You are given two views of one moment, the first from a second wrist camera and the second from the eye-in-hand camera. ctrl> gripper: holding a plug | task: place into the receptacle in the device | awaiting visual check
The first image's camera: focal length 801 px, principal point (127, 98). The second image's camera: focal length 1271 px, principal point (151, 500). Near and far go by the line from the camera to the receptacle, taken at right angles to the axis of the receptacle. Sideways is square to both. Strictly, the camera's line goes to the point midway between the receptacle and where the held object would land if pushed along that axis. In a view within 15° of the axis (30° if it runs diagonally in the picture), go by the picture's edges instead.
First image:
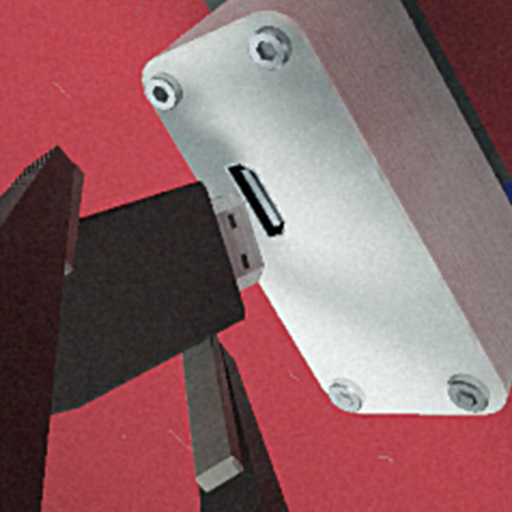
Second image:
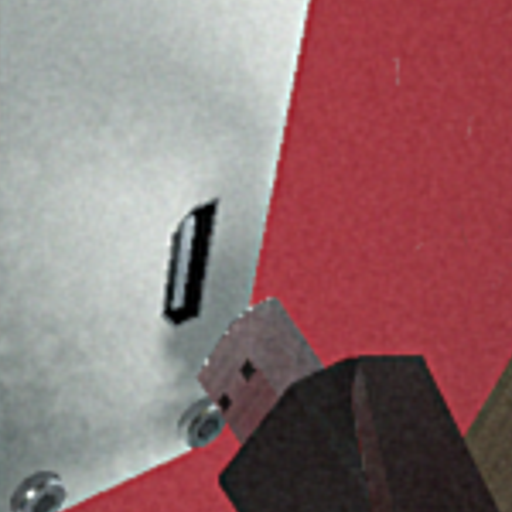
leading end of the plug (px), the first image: (244, 236)
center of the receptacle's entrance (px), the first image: (258, 199)
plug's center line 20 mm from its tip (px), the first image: (156, 273)
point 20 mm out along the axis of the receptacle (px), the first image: (199, 272)
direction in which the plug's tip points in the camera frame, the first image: [0.71, -0.13, 0.70]
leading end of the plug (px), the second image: (230, 342)
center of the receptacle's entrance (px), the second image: (187, 268)
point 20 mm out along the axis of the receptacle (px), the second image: (318, 382)
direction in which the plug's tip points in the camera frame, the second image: [-0.52, -0.83, 0.21]
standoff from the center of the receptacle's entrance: 11.3 mm
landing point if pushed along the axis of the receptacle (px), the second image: (158, 278)
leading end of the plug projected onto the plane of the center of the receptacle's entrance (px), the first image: (276, 196)
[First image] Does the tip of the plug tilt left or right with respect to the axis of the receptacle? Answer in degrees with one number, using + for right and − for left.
18.0
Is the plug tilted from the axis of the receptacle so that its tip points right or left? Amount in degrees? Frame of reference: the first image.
18.0° right
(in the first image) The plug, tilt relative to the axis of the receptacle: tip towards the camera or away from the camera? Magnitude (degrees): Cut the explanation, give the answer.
10.2° away
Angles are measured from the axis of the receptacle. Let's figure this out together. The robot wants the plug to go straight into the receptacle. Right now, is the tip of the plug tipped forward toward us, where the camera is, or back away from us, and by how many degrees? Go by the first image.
Back away from us, 10.2 degrees.
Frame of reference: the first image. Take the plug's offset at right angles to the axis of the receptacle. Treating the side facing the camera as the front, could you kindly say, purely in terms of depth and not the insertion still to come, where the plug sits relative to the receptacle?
In front of it
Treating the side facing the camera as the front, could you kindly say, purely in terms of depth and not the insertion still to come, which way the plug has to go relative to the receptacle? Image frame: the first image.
Toward the back
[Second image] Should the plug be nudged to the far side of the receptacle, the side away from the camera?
Yes
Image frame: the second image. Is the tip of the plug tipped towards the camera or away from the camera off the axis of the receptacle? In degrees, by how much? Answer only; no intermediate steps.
15.5° towards
